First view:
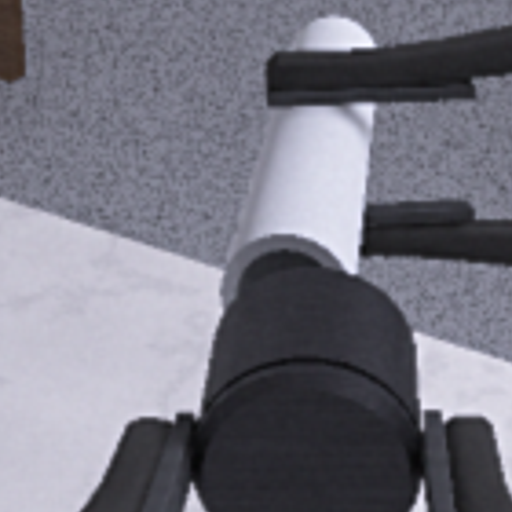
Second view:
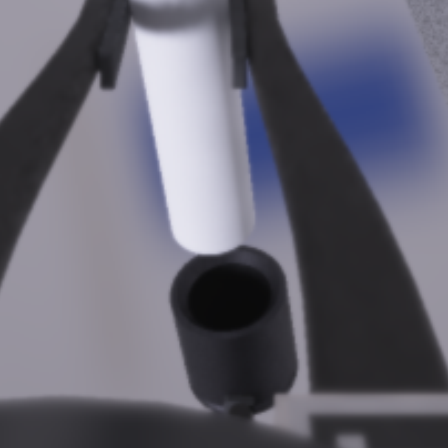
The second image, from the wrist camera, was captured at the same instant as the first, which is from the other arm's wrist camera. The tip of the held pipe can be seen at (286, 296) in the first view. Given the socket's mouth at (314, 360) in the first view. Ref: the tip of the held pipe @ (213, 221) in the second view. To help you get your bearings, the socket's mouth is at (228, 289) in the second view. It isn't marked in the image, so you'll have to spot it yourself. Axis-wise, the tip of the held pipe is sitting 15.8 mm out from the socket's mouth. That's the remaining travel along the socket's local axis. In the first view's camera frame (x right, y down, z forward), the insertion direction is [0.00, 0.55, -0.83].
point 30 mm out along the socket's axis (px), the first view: (321, 257)
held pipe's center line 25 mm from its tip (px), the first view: (301, 225)
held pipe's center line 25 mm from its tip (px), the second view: (199, 130)
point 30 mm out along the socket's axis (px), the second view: (208, 183)
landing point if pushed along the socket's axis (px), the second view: (223, 274)
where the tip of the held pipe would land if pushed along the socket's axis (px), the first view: (280, 353)
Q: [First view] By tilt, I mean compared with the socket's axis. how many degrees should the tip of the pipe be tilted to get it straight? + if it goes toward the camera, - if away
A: -2°
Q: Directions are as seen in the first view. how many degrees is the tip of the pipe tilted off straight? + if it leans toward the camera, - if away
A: +2°
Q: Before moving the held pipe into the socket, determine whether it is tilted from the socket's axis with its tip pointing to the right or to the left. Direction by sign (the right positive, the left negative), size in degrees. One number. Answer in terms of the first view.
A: -2
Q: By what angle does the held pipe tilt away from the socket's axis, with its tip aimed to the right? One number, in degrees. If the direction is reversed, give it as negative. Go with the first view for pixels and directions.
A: -2
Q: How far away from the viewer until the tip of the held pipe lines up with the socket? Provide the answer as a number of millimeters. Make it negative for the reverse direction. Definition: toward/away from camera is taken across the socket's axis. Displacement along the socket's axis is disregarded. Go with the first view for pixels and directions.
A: +0.5
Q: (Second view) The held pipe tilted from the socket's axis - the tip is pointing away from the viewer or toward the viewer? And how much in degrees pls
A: away, 2°
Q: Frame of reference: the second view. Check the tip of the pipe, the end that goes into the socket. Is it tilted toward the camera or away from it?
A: Away from it
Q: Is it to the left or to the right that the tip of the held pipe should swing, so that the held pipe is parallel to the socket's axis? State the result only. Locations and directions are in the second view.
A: right
